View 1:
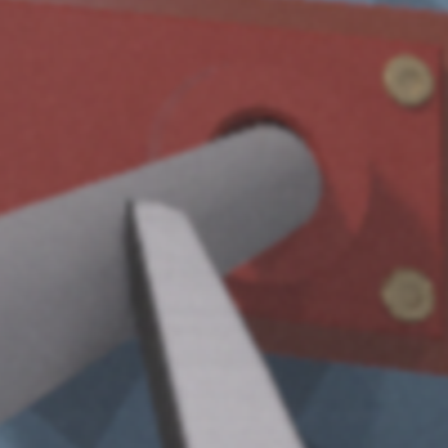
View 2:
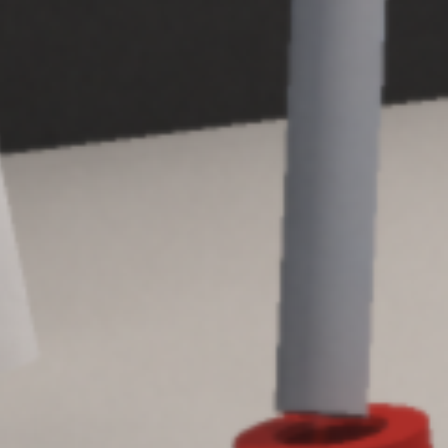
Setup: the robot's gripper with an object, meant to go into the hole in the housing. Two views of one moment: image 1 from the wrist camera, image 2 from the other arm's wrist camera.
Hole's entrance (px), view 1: [263, 170]
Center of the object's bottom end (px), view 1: [270, 179]
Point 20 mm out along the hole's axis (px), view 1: [287, 177]
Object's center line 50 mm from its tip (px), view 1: [171, 228]
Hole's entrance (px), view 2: [331, 430]
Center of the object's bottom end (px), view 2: [321, 414]
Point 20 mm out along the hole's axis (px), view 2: [310, 286]
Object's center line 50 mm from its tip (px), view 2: [336, 51]
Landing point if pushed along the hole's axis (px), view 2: [323, 430]
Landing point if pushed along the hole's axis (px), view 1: [268, 178]

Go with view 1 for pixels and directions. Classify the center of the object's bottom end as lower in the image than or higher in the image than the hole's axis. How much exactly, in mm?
Lower, 1 mm

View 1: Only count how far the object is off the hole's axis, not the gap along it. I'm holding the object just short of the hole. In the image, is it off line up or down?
down

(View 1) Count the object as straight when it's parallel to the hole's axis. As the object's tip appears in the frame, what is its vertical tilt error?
Tip tilted up

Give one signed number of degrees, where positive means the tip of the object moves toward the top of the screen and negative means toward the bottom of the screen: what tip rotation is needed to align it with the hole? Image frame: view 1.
-3

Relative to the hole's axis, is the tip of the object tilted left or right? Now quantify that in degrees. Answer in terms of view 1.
Right, 20°

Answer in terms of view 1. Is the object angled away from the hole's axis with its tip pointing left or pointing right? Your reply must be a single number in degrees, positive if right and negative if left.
20

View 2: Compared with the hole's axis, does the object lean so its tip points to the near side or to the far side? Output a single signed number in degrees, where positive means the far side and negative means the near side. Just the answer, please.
-17

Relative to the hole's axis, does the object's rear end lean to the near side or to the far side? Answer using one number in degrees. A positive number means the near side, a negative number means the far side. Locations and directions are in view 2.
-17

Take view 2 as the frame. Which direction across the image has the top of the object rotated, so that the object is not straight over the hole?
Right

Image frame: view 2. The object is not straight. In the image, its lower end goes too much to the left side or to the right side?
left
